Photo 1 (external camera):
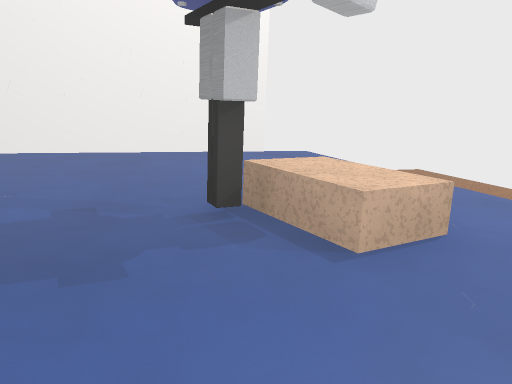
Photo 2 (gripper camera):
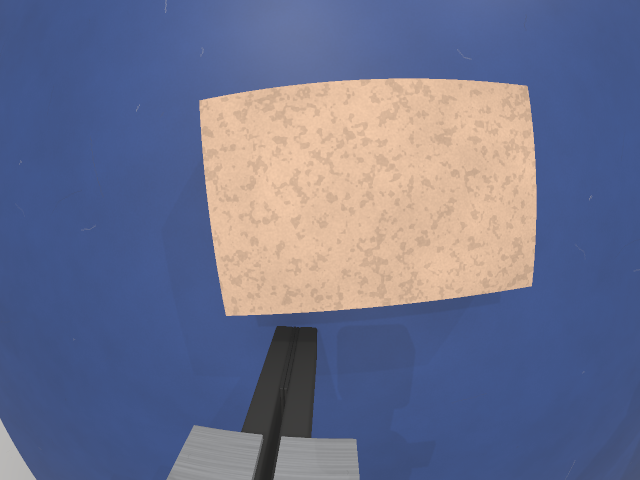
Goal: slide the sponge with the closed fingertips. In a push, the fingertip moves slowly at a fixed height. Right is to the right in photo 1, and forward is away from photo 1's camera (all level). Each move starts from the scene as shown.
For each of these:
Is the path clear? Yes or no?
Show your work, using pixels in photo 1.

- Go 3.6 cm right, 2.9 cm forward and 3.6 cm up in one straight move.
Path of the gripper's tip: (223, 203) to (283, 141)
Height above the table: 0.6 cm to 4.3 cm
After 2.1 cm, a finger hits the sponge at (252, 162).
Answer: No

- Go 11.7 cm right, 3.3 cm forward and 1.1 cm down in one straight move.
Path of the gripper's tip: (223, 203) to (397, 215)
Height above the table: 0.6 cm to -0.5 cm
After 1.6 cm, a finger hits the sponge at (256, 201).
Answer: No

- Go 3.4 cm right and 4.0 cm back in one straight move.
Path of the gripper's tip: (223, 203) to (283, 224)
Height above the table: 0.6 cm to 0.6 cm
Nothing is in the way.
Answer: Yes

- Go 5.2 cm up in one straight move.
Path of the gripper's tip: (223, 203) to (226, 116)
Height above the table: 0.6 cm to 5.8 cm
Nothing is in the way.
Answer: Yes

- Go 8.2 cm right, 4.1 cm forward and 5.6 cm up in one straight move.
Path of the gripper's tip: (223, 203) to (352, 113)
Height above the table: 0.6 cm to 6.3 cm
After 1.9 cm, a finger hits the sponge at (255, 162).
Answer: No
